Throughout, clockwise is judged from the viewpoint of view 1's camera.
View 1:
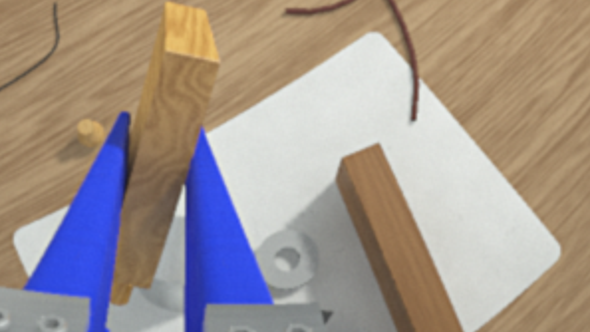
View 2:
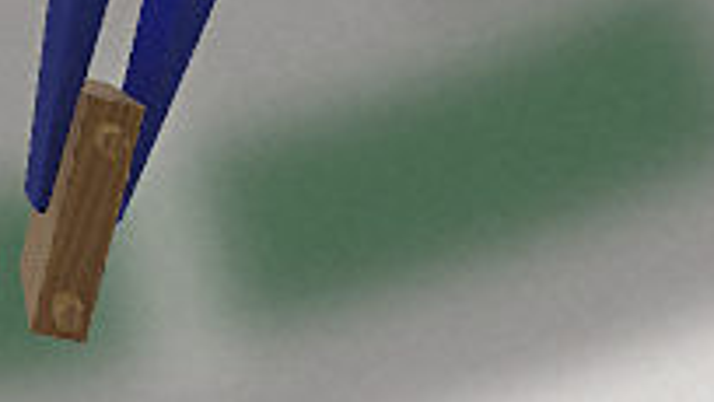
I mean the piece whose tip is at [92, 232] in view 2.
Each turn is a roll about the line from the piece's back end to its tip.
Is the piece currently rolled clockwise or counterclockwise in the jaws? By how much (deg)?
counterclockwise, 1°
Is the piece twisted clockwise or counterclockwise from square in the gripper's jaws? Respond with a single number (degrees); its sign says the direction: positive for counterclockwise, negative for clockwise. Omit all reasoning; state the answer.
1
